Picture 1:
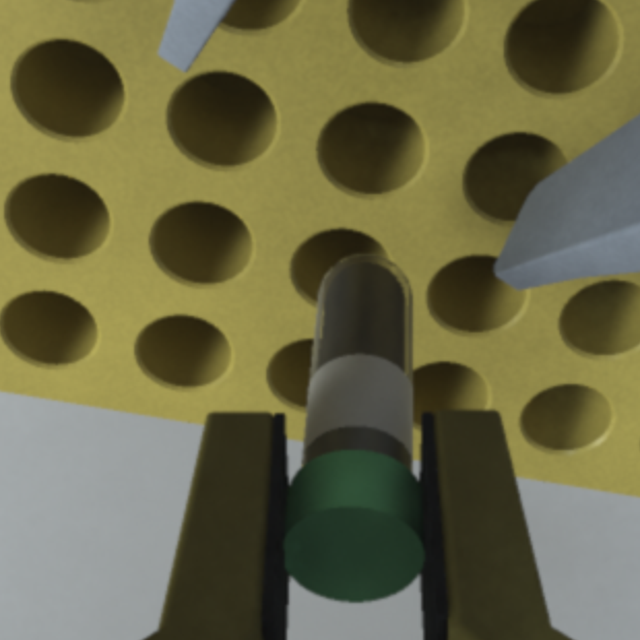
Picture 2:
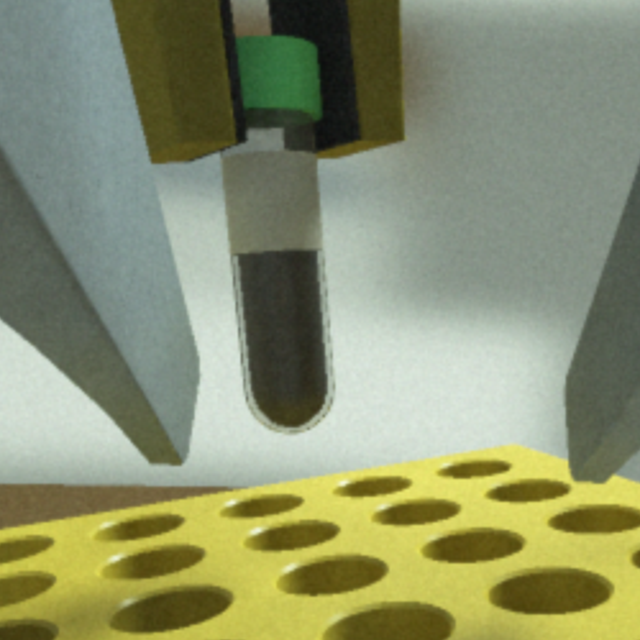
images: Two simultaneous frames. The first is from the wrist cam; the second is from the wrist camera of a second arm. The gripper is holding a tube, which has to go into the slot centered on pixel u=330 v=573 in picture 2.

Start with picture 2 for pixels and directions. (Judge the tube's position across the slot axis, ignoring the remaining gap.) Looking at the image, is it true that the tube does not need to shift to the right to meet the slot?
No

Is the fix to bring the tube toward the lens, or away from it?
Toward the lens, 7.3 mm.
